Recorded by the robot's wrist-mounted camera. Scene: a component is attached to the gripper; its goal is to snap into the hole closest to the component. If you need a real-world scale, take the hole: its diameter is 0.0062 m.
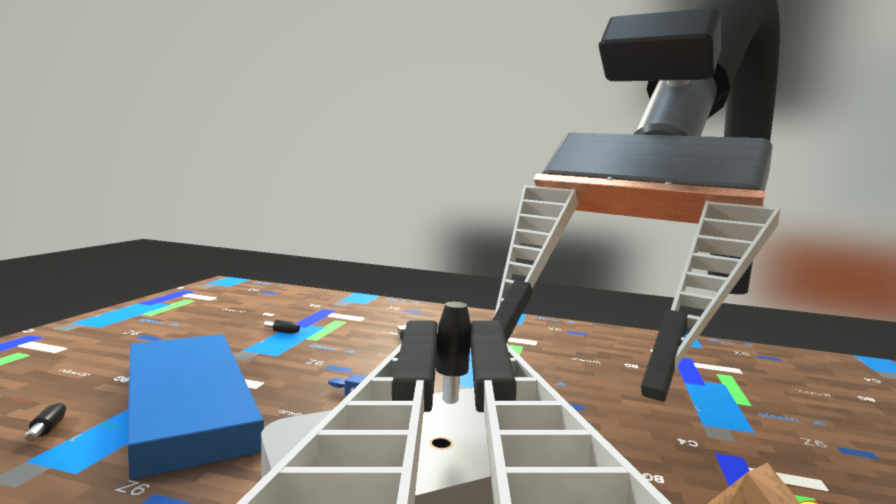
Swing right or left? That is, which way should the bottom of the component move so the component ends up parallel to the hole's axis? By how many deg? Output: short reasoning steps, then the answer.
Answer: Bottom at (450, 401)
30 mm back along its center line: (455, 313)
If it were straight, that would be at (455, 313)
The difference has a component of 0.0 px right
At about 3.15 px/mm, that's 0.0 / 3.15 = 0.0 mm
Its top leans asin(0.0 / 30) = 0° that way
Final answer: 0°
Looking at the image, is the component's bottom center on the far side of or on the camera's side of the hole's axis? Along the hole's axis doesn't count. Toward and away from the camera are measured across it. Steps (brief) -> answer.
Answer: Bottom at (450, 401), hole at (441, 443)
Gap along the axis ≈ 11.3 mm
Pushed straight in, it lands at (448, 434)
Its miss has a component of 9.6 px away from the camera
Scale that way ≈ 1.56 px/mm
Offset = 9.6 / 1.56 = 6.2 mm
Final answer: far side
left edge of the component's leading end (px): (444, 401)
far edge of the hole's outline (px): (441, 438)
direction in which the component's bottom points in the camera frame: [-0.06, 0.98, 0.17]
